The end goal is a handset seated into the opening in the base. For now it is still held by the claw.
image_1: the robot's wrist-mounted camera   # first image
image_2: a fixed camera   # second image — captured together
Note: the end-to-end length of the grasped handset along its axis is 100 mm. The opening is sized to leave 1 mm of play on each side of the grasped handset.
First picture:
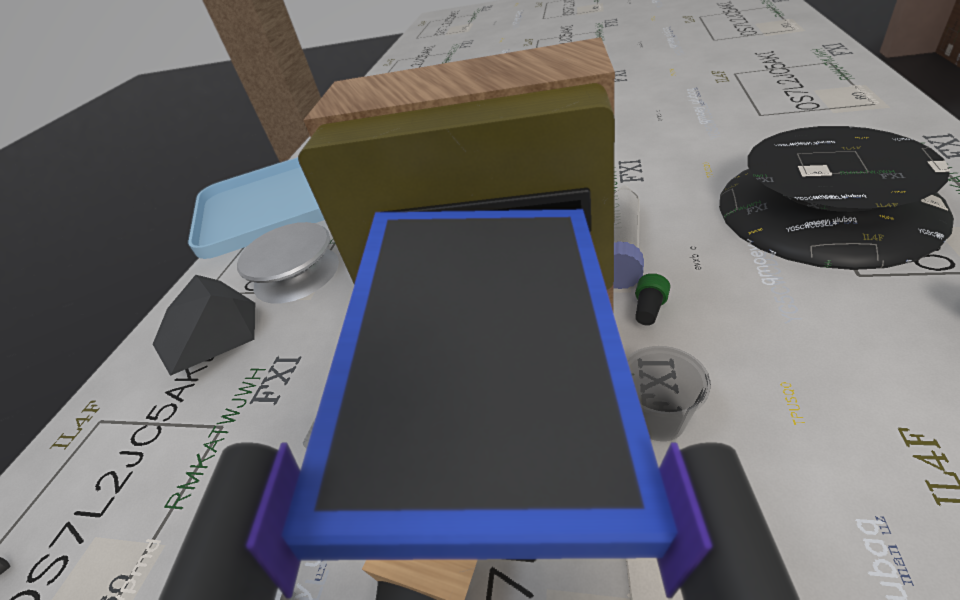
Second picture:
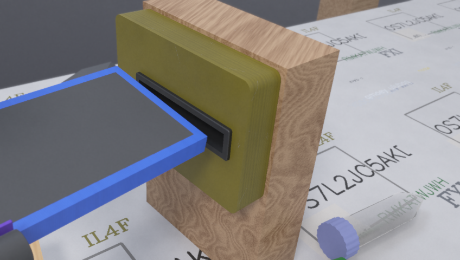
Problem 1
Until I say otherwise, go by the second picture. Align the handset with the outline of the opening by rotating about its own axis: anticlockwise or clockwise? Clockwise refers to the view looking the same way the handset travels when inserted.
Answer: anticlockwise
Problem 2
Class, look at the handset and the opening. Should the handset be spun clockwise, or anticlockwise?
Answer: anticlockwise
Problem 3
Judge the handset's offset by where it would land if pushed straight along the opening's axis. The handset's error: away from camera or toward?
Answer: Toward the camera.
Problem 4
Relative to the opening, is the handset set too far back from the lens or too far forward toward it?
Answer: Too far forward toward the lens, 5.5 mm.
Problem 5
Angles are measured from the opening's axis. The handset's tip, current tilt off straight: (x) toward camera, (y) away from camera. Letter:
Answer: y
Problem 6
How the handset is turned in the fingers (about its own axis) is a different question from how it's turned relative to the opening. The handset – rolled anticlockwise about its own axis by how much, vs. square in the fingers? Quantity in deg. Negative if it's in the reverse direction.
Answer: +1
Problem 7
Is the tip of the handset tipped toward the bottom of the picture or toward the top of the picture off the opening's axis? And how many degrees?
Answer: 2° up
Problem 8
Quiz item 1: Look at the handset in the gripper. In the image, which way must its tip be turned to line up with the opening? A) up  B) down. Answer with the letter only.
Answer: B
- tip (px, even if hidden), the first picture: [479, 221]
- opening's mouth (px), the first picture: [484, 224]
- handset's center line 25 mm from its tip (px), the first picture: [479, 270]
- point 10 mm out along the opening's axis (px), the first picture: [482, 241]
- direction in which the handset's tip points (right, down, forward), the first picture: [0.00, -0.67, 0.75]
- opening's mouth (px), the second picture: [177, 113]
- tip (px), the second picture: [160, 105]
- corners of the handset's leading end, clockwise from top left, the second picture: [120, 68], [207, 136], [204, 147], [119, 78]
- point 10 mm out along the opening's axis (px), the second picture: [161, 119]
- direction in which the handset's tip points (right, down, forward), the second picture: [0.67, -0.35, 0.65]
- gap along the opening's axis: 11.1 mm
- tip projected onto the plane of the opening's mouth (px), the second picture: [178, 98]
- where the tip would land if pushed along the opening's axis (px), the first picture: [481, 202]
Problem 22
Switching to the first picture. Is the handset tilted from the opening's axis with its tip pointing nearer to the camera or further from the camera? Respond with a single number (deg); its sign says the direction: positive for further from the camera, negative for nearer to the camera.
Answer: +1
